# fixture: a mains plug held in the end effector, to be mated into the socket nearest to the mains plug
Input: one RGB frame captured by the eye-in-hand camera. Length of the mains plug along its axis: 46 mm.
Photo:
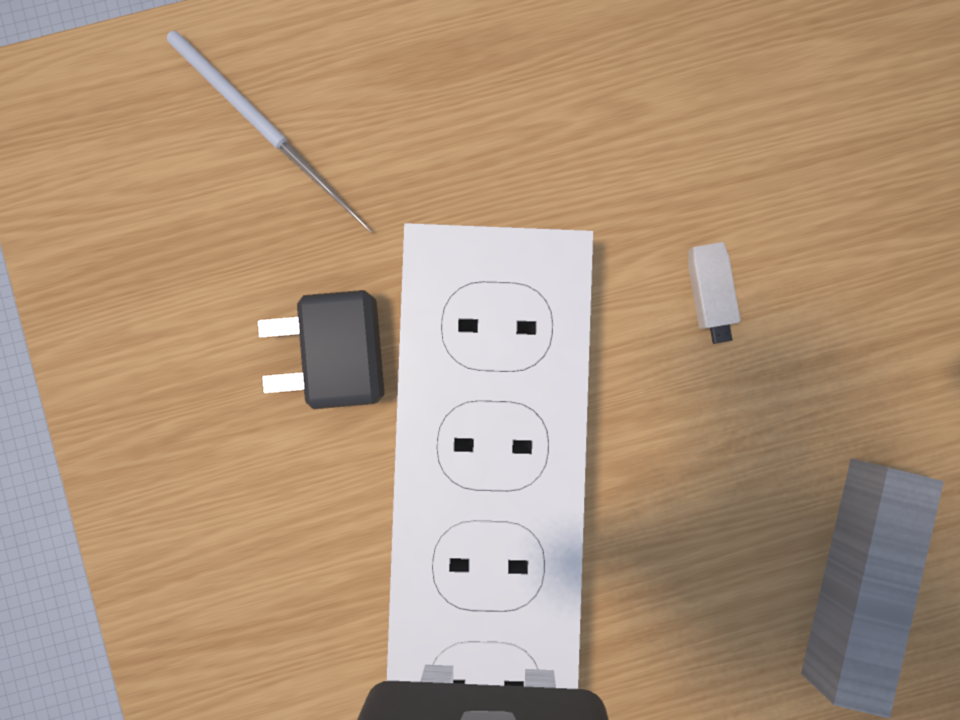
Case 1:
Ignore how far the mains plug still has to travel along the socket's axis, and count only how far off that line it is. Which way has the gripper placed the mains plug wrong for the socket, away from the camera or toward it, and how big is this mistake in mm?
Toward the camera, 7 mm.
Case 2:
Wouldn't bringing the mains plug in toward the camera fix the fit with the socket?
No
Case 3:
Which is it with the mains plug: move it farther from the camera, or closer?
Move it farther from the camera, 7 mm.
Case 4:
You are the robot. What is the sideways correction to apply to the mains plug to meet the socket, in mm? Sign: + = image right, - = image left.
+1 mm
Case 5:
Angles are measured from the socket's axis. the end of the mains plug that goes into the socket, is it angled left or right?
right
